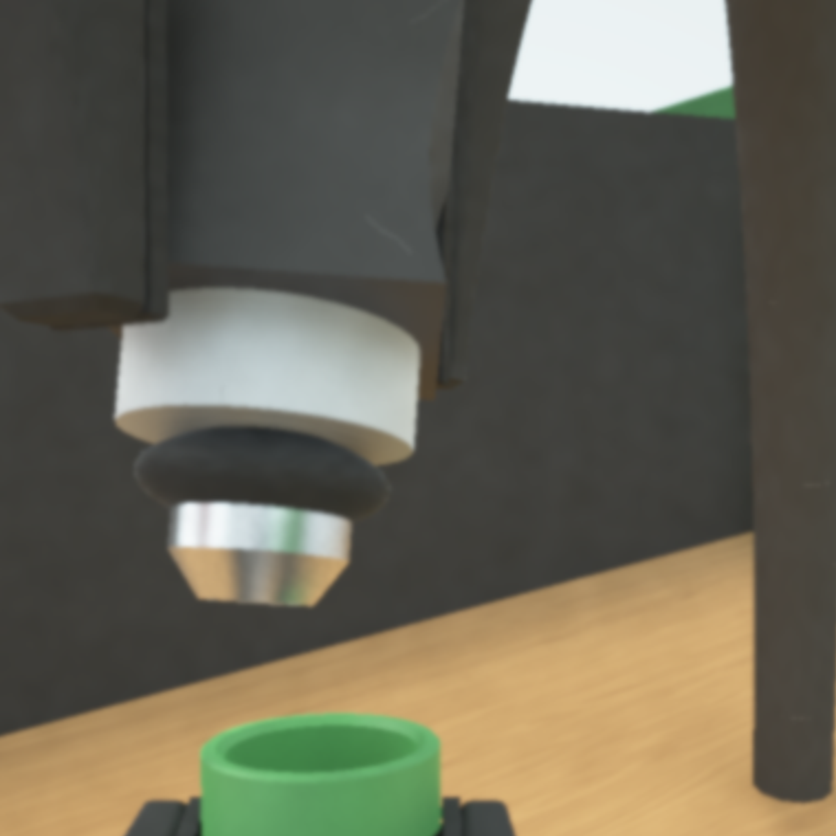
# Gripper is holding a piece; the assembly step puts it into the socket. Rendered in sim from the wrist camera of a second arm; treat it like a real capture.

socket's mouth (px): (322, 740)
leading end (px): (256, 601)
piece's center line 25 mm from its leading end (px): (273, 376)
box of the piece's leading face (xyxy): [198, 598, 312, 605]
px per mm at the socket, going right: 8.7
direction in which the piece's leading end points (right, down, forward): [-0.06, 1.00, -0.06]
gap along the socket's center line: 17 mm
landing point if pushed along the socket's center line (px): (260, 753)
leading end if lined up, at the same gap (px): (319, 596)

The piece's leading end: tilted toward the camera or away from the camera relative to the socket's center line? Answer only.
toward

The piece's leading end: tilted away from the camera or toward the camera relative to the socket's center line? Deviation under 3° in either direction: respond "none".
toward

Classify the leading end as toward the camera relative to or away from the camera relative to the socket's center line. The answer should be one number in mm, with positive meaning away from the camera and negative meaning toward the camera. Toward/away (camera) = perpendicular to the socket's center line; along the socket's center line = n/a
-4

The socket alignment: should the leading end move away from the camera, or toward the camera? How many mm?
4 mm away

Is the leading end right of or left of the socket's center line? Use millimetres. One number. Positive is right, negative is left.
-7

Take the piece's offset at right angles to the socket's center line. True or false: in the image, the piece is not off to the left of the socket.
False
